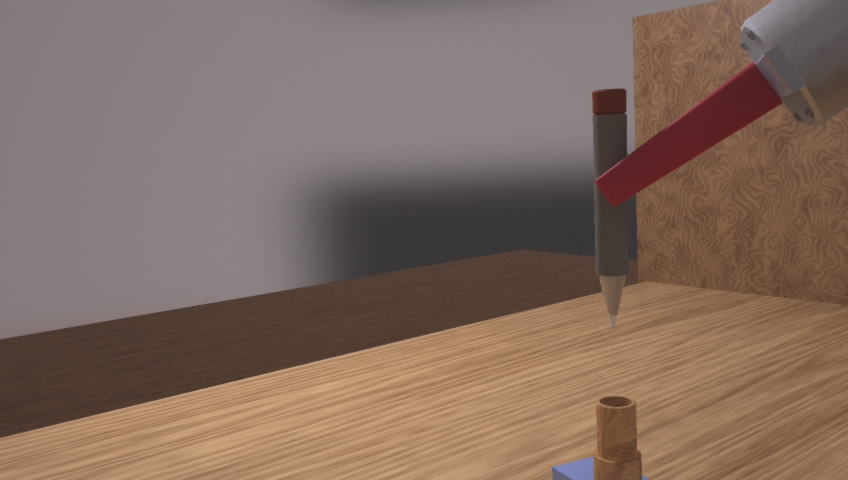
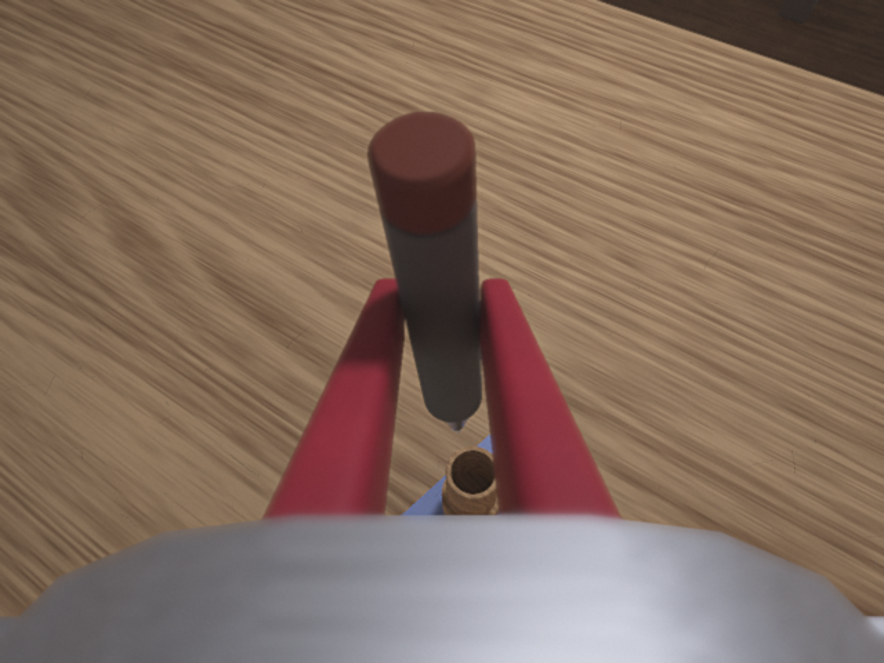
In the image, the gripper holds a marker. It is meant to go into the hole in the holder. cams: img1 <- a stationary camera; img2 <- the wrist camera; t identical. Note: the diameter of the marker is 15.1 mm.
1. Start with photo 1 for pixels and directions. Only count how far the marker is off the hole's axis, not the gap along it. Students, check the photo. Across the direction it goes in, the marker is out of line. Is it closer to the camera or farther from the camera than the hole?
Closer
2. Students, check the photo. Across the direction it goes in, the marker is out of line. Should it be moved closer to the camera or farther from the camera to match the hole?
Farther
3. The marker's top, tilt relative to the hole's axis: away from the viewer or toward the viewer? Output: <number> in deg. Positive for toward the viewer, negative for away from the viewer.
2.6
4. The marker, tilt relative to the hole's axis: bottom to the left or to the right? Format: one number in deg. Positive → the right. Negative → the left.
-0.5
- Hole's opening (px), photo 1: (615, 401)
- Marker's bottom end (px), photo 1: (613, 327)
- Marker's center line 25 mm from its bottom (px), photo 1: (612, 276)
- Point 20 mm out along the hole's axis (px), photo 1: (614, 361)
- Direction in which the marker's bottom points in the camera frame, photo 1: [0.05, 0.99, 0.16]
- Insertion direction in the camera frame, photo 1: [0.05, 0.99, 0.12]
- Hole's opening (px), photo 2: (473, 471)
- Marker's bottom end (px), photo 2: (457, 431)
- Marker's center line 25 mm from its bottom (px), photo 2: (453, 397)
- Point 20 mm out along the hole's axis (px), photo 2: (474, 452)
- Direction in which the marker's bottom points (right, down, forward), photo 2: [0.07, 0.50, 0.87]
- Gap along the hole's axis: 37.9 mm
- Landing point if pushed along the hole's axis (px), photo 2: (457, 472)
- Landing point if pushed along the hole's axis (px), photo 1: (615, 405)
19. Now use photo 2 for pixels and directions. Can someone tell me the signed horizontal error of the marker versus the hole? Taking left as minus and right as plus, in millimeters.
-5.3 mm
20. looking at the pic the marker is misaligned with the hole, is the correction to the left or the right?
to the right
